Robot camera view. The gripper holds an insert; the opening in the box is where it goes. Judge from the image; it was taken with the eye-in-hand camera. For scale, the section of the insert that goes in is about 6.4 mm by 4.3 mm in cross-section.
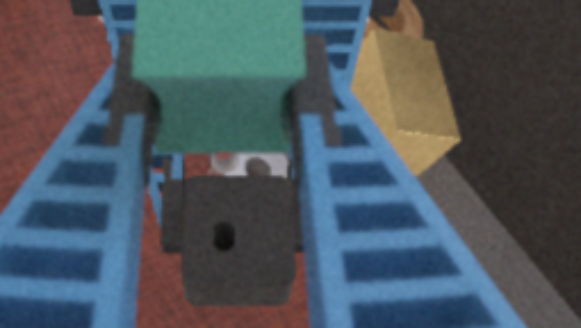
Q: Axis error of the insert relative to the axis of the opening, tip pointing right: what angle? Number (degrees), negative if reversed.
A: +1
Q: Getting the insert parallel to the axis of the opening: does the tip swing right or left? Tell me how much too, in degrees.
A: left, 1°
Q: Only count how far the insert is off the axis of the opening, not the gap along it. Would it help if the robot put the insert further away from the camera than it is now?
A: Yes
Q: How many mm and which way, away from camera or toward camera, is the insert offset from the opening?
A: 1.4 mm toward the camera.
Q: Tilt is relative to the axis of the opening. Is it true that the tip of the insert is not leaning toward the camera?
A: Yes
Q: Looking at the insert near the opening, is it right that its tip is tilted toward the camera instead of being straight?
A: No
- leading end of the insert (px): (224, 155)
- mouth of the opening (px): (223, 236)
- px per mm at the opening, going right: 5.0
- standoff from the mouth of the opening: 40.5 mm
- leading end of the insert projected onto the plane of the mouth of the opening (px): (224, 242)
